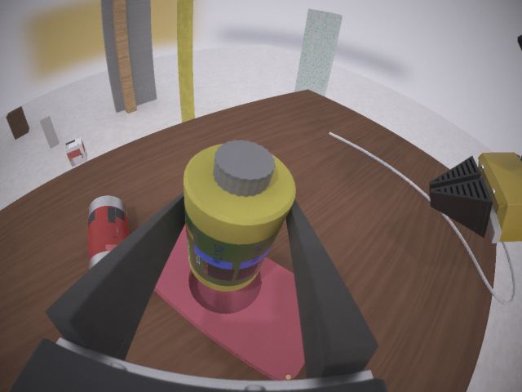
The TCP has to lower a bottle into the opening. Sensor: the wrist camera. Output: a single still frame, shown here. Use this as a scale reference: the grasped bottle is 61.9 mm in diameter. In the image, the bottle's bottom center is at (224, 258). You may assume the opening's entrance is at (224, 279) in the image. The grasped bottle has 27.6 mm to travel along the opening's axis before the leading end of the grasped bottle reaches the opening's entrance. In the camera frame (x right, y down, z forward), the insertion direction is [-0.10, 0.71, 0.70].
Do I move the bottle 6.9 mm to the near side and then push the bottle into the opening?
No. Tilt the bottle's top 6.3° left and 3.8° to the far side, pivoting on its bottom. Then make that move, and push it straight in.
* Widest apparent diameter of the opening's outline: 73 px
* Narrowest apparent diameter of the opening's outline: 65 px
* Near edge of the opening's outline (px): (227, 313)
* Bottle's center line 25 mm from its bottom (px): (227, 244)
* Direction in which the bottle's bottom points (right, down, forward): [-0.21, 0.66, 0.72]
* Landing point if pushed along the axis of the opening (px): (225, 272)
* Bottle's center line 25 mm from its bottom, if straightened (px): (223, 242)
